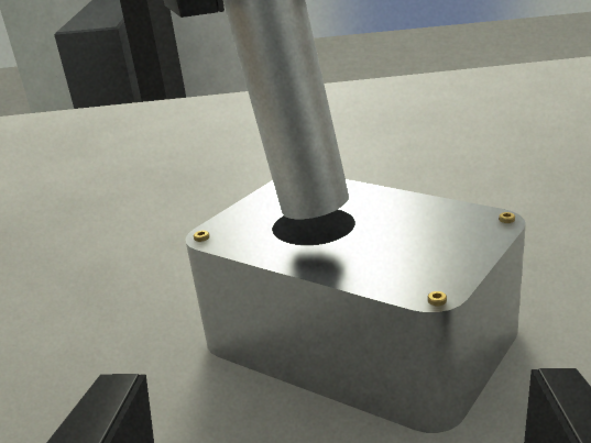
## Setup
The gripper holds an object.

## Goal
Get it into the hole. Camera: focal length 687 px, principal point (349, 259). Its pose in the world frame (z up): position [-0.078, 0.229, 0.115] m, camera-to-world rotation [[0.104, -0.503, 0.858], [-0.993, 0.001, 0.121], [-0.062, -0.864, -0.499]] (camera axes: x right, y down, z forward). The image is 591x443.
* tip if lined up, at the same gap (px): (311, 199)
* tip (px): (315, 203)
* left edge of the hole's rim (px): (271, 229)
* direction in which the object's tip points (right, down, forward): [0.20, 0.87, 0.45]
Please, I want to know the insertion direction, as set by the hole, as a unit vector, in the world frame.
[0.00, 0.00, -1.00]
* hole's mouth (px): (313, 225)
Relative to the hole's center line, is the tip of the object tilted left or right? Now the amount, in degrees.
right, 8°
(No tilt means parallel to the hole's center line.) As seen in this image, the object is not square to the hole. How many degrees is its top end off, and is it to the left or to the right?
8 degrees, to the left
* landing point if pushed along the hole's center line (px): (317, 230)
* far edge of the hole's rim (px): (312, 207)
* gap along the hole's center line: 7.6 mm
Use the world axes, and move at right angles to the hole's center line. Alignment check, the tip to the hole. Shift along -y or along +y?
+y
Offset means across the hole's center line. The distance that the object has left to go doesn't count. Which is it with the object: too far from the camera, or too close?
Too close to the camera, 2.9 mm.
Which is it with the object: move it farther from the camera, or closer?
Move it farther from the camera, 2.9 mm.
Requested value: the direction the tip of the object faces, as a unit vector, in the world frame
[-0.03, -0.15, -0.99]
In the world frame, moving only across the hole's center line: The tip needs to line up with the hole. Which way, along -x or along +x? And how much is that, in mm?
+x, 2.7 mm
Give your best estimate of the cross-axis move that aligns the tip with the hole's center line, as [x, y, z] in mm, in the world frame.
[2.7, 1.5, 0.0]
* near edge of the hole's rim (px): (315, 245)
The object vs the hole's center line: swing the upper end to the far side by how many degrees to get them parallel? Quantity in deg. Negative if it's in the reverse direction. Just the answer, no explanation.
-3
